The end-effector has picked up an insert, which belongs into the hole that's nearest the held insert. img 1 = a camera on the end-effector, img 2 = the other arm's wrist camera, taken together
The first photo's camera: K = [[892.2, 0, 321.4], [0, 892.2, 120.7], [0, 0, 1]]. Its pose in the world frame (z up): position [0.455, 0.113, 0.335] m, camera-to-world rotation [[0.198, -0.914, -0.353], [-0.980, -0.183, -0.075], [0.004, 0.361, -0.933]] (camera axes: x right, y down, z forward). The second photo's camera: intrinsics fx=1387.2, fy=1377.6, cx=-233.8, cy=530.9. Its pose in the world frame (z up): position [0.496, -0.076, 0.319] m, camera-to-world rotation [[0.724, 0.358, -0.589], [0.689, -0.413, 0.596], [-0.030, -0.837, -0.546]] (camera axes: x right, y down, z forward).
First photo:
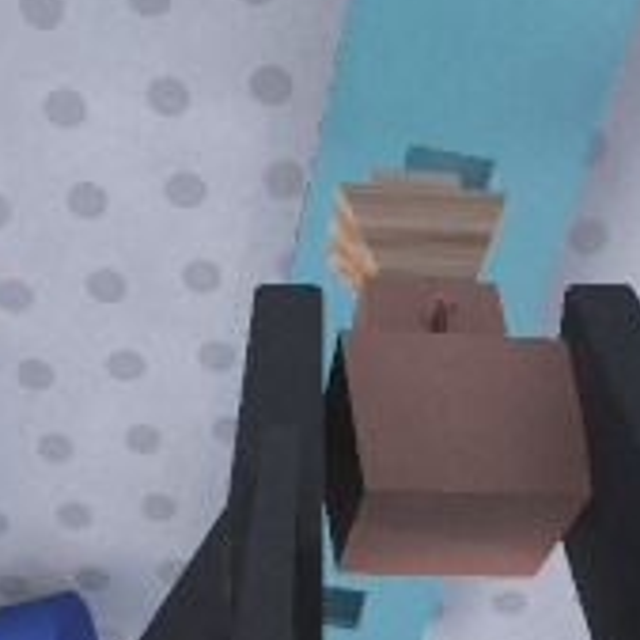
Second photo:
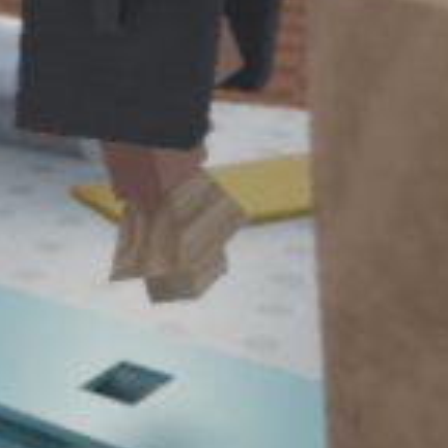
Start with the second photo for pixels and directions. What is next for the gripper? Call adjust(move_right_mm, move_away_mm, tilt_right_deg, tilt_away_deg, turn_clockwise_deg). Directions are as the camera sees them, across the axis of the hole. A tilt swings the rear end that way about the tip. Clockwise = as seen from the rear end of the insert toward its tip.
adjust(-6.8, -4.9, 21, -4, 5)
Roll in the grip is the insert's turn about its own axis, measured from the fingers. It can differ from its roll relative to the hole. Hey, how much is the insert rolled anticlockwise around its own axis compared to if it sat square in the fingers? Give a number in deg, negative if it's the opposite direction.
-7.2
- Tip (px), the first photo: (407, 190)
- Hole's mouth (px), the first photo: (446, 182)
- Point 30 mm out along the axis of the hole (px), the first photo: (485, 308)
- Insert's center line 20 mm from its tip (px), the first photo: (427, 335)
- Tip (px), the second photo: (190, 287)
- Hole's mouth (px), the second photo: (127, 382)
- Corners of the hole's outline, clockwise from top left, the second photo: (78, 388), (123, 359), (176, 376), (131, 406)
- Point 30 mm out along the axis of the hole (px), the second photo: (153, 178)
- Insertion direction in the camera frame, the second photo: [0.03, 0.84, 0.55]
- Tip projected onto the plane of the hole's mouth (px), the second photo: (178, 372)
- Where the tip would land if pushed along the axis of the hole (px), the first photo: (397, 146)
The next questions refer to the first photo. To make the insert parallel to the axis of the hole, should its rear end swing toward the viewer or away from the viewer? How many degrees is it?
Toward, 20.7°
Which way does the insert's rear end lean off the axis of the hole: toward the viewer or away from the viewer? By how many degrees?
Away, 20.7°
